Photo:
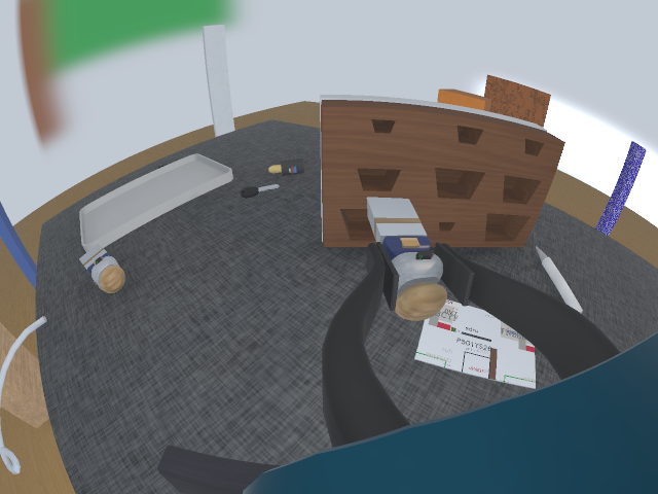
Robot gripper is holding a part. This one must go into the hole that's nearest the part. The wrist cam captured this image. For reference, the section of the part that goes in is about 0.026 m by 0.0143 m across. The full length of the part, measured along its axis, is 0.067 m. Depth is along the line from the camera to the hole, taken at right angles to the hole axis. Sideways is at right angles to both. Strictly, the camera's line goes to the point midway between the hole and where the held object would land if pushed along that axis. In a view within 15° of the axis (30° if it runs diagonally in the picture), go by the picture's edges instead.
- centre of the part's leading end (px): (384, 206)
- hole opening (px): (378, 180)
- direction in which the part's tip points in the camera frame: [-0.16, -0.78, 0.60]
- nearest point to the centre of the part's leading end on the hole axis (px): (384, 198)
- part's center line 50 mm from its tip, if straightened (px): (403, 268)
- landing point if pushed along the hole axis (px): (378, 187)
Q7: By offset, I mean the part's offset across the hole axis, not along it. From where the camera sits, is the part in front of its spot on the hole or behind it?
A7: behind
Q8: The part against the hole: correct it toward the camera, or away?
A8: toward the camera
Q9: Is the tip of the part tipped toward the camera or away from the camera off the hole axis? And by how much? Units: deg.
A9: toward, 15°
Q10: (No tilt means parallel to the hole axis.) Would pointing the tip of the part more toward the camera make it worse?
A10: Yes
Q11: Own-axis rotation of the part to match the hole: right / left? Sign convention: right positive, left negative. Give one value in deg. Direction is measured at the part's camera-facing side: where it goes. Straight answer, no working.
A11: -8
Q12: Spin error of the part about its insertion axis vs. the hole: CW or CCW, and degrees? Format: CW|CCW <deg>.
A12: CW 8
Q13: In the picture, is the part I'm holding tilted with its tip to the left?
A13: Yes
